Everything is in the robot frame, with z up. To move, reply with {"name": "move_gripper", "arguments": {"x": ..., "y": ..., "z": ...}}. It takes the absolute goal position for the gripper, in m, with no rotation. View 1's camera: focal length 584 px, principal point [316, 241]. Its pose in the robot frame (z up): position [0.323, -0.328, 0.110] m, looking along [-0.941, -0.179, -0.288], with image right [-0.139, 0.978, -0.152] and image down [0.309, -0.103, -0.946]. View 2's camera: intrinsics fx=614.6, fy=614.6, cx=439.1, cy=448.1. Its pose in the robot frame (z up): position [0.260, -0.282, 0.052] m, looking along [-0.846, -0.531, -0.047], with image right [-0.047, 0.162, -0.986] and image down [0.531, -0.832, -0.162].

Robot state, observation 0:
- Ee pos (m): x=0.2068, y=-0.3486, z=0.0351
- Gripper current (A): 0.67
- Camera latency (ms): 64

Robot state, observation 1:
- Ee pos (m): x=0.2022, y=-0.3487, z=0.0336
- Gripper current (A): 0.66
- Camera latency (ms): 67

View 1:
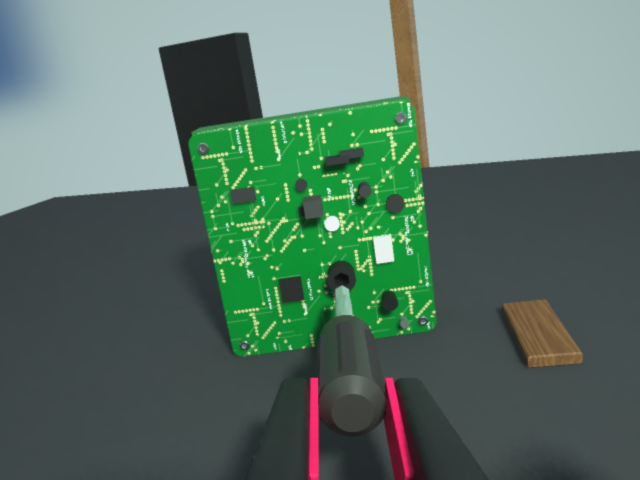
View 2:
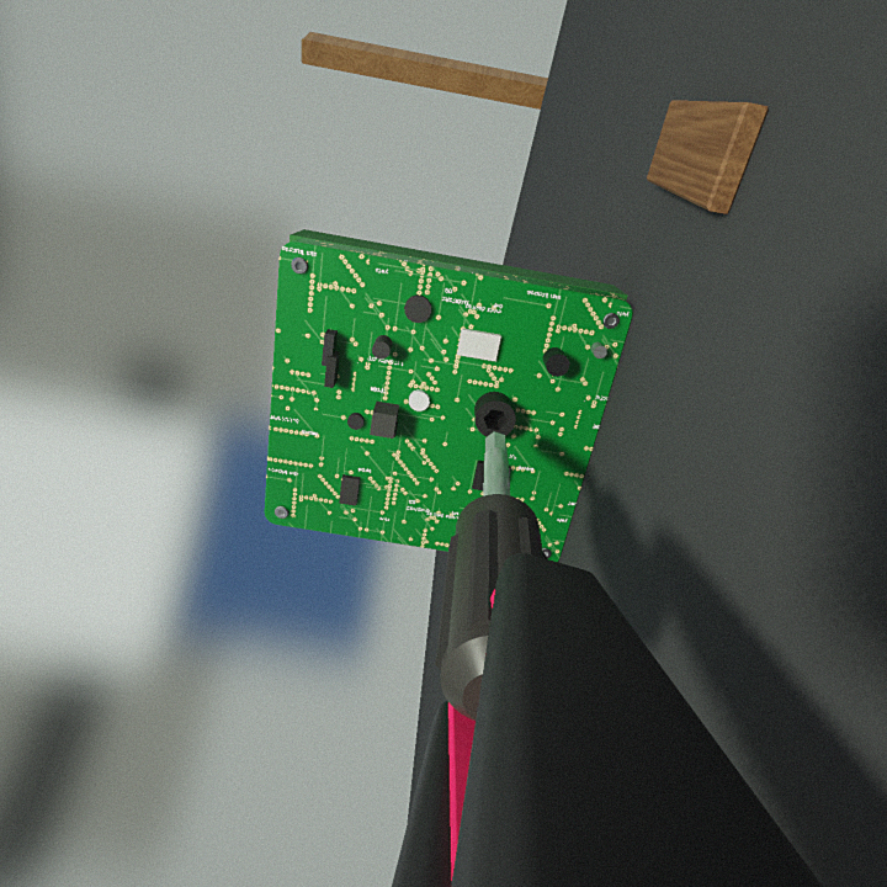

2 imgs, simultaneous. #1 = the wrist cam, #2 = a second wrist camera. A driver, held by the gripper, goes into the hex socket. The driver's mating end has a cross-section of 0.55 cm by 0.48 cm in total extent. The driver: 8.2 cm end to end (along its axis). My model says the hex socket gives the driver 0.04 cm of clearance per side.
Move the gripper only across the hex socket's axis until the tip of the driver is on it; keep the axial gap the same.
{"name": "move_gripper", "arguments": {"x": 0.2022, "y": -0.3483, "z": 0.0331}}
